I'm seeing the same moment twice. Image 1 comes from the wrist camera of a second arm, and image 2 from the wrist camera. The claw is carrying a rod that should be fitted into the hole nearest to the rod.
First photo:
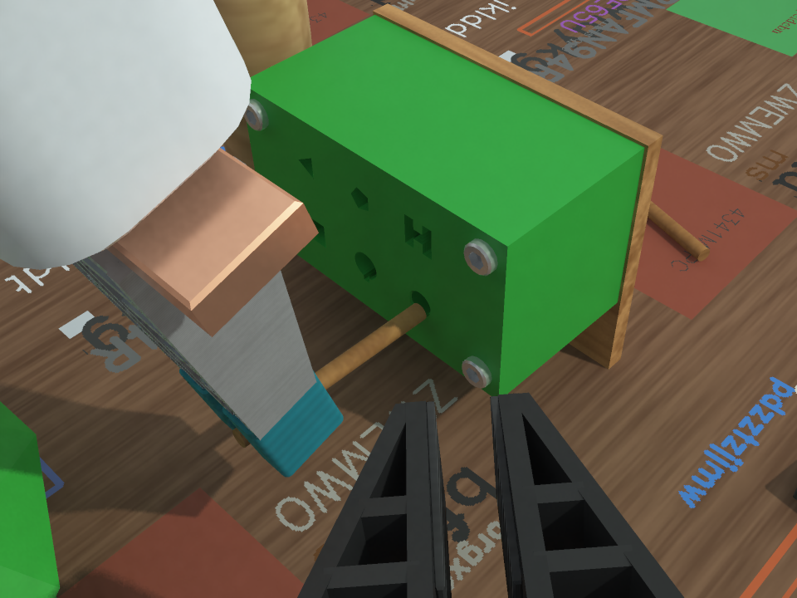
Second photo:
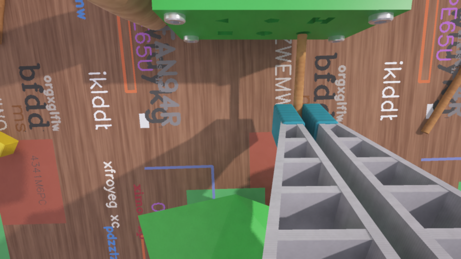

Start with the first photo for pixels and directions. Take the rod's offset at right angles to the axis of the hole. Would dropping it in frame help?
No

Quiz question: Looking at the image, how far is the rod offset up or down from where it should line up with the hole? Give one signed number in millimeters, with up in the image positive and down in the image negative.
-1.3 mm

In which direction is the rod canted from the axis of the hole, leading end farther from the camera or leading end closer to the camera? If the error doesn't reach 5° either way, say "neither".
neither

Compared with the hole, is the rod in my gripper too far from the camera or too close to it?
It's too far from the camera.

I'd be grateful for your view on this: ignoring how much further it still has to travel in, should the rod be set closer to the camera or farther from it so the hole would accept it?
closer

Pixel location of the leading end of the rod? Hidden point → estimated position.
[419, 311]

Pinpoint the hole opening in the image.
[419, 303]

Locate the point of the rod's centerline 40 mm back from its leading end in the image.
[270, 416]

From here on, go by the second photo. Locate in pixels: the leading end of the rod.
[302, 34]

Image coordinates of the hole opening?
[303, 33]

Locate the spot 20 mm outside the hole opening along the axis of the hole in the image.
[301, 80]

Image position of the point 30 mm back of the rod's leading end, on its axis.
[297, 103]

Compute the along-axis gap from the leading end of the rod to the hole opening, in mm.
0.2 mm

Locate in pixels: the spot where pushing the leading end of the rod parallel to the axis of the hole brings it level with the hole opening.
[302, 34]

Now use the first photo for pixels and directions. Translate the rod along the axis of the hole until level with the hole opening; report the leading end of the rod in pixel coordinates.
[420, 310]
